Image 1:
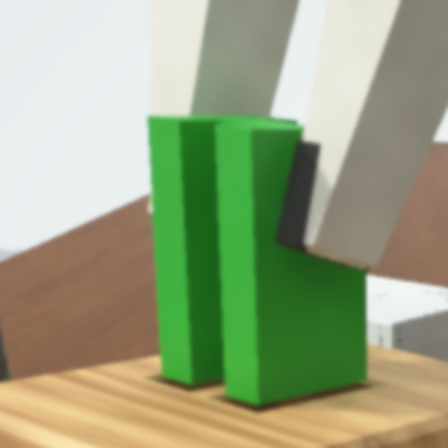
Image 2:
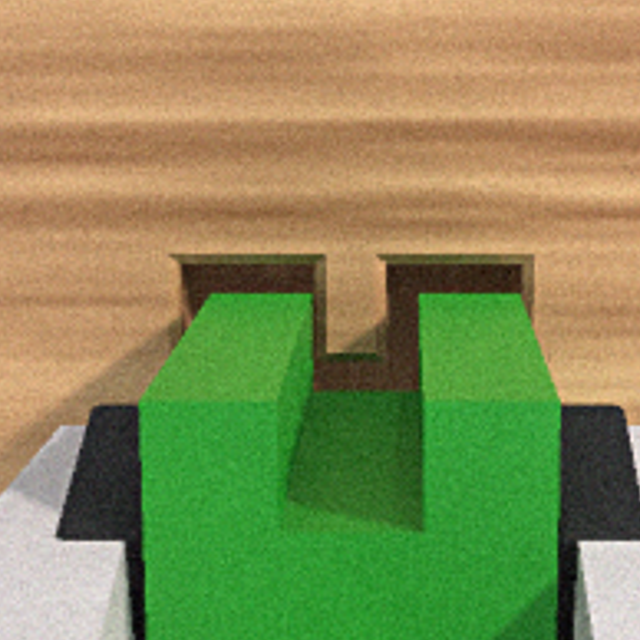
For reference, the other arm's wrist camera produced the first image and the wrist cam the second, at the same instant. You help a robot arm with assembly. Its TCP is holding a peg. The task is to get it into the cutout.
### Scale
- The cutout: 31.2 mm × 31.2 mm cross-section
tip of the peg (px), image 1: (265, 377)
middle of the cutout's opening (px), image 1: (267, 380)
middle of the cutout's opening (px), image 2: (351, 433)
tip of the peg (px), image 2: (366, 443)
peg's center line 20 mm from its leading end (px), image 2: (361, 497)
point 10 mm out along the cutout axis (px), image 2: (348, 458)
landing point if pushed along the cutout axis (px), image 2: (366, 442)
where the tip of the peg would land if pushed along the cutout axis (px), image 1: (265, 378)
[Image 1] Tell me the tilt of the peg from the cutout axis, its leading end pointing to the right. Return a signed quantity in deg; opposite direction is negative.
0.0
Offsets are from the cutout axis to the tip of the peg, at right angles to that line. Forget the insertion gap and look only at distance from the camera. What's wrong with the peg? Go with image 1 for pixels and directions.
Too far from the camera.
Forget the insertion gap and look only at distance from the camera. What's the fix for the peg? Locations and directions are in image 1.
Move it toward the camera.
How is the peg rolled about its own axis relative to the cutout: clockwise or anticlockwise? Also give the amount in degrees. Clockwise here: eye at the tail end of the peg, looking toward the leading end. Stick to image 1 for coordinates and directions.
0.0 deg
